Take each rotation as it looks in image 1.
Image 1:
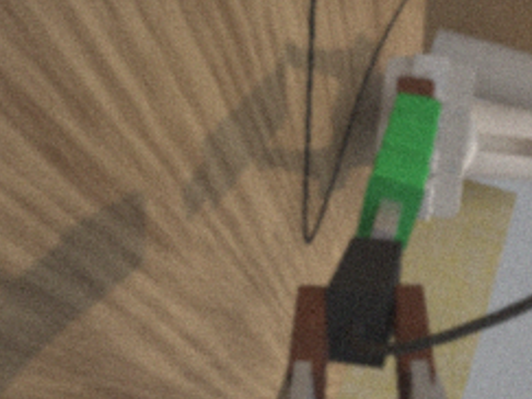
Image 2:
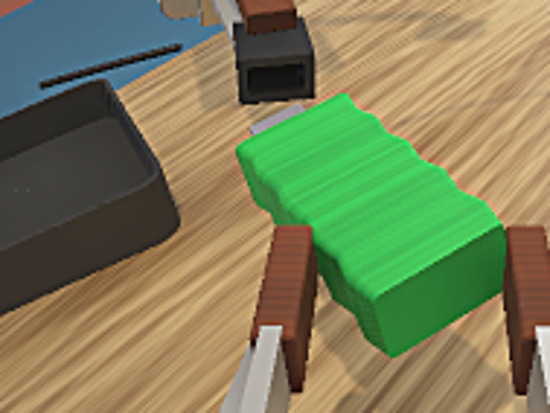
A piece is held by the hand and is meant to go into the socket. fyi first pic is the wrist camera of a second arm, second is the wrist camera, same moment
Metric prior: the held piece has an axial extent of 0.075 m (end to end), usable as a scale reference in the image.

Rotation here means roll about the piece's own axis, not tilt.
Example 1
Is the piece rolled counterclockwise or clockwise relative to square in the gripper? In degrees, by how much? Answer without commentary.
clockwise, 11 degrees
